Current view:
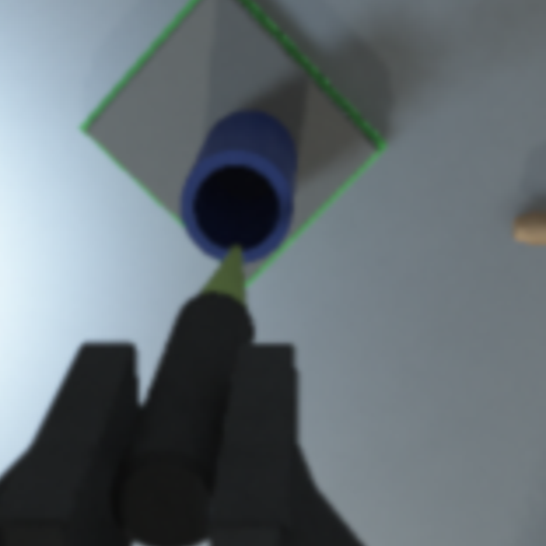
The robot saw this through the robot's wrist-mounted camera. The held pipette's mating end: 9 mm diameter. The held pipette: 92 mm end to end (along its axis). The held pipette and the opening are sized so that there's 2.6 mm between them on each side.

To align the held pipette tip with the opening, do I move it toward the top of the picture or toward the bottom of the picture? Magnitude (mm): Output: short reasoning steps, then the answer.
Tip at (236, 252), opening at (236, 208)
Gap along the axis ≈ 8.2 mm
Pushed straight in, it lands at (239, 239)
Its miss has a component of 30.8 px toward the bottom of the picture
Scale that way ≈ 6.09 px/mm
Offset = 30.8 / 6.09 = 5.1 mm
=> up, 5.1 mm
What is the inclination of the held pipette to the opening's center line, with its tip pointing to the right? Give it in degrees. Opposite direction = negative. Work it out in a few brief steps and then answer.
Tip at (236, 252)
50 mm back along its center line: (207, 355)
If it were straight, that would be at (211, 360)
The difference has a component of 3.7 px to the left
At about 8.21 px/mm, that's 3.7 / 8.21 = 0.5 mm
Its tail end leans asin(0.5 / 50) = 1° that way, so its tip points to the right
=> +1
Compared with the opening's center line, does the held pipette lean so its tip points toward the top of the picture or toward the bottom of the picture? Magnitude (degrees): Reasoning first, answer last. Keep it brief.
Tip at (236, 252)
50 mm back along its center line: (207, 355)
If it were straight, that would be at (211, 360)
The difference has a component of 4.7 px toward the top of the picture
At about 7.8 px/mm, that's 4.7 / 7.8 = 0.6 mm
Its tail end leans asin(0.6 / 50) = 1° that way, so its tip points toward the bottom of the picture
=> down, 1°
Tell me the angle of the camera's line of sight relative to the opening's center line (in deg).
13°
